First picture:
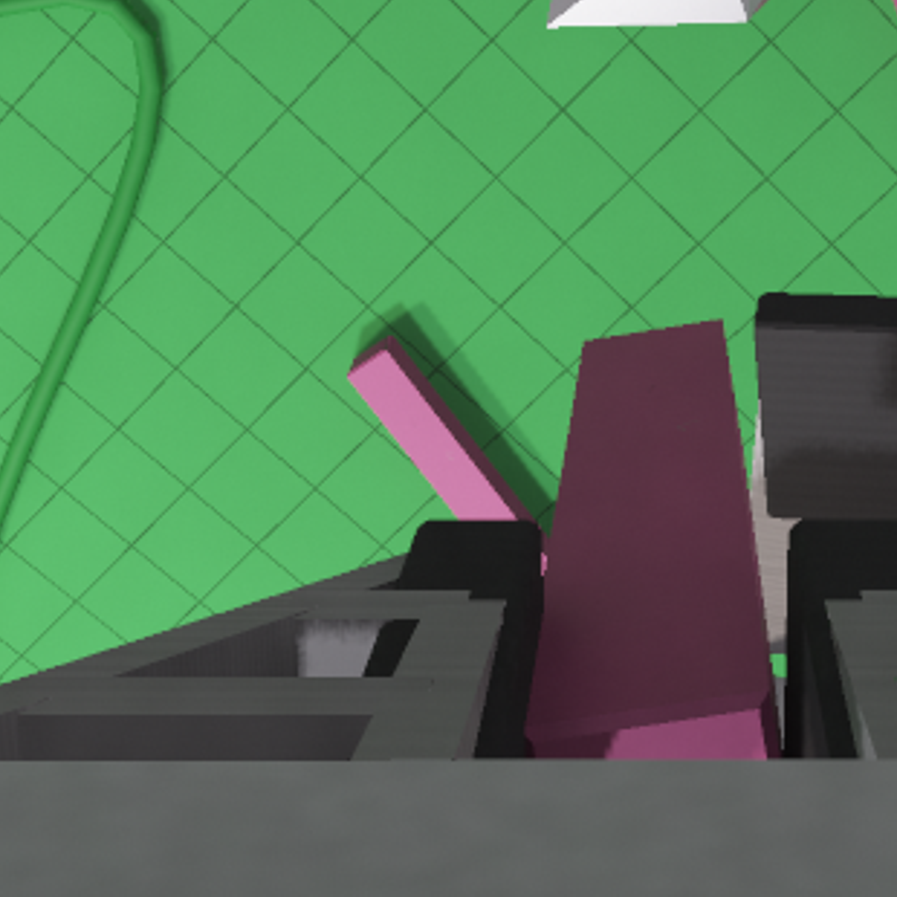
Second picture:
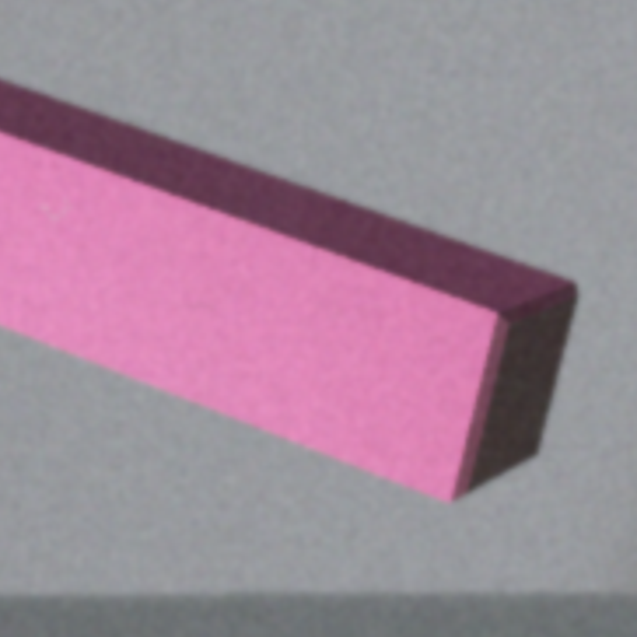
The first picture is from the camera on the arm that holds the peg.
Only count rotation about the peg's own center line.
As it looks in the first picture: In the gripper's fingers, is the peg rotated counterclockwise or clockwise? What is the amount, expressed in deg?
9° counterclockwise
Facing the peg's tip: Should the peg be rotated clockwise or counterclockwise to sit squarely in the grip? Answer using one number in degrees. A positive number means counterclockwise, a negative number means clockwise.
9
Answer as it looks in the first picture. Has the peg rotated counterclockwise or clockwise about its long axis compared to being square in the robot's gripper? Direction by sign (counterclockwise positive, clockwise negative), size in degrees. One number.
9
